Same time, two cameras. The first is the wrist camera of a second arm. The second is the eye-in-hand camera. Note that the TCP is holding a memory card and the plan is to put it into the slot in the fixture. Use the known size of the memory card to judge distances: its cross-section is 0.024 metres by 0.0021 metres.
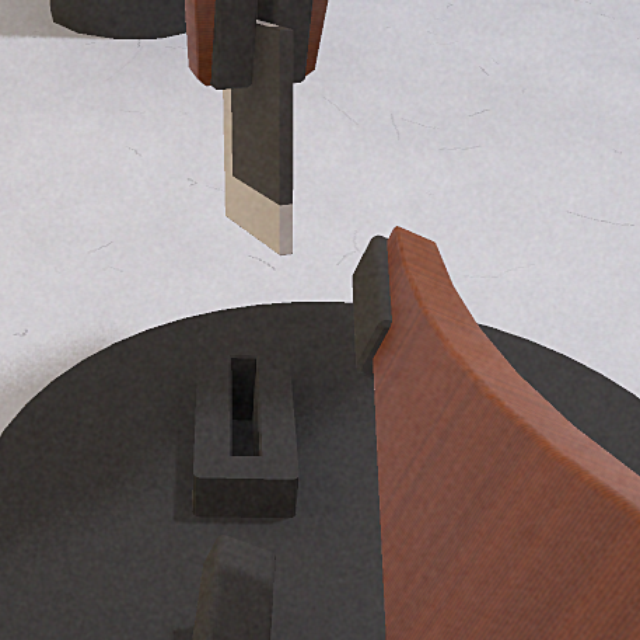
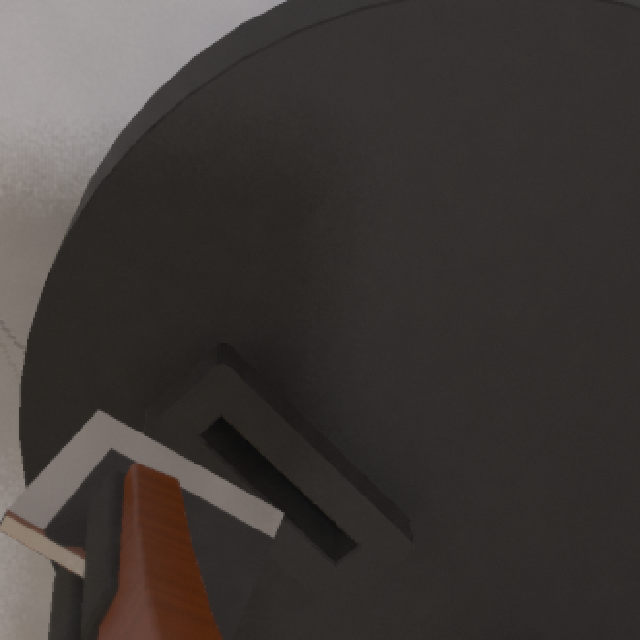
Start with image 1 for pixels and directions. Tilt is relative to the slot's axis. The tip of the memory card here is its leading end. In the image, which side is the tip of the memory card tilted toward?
Right
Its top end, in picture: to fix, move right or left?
right
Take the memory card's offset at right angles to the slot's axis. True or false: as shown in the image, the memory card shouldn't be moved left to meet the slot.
False
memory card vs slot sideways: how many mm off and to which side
1 mm, right
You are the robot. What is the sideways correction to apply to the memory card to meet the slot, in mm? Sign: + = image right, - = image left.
-1 mm
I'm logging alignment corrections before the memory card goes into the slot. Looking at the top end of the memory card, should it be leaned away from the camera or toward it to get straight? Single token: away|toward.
toward
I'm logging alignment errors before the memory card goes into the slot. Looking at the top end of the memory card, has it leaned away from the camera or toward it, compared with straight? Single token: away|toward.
away
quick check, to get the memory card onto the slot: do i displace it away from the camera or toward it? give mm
toward the camera, 17 mm
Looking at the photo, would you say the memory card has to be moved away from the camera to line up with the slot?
No
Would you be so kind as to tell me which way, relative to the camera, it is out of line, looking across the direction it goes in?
Away from the camera
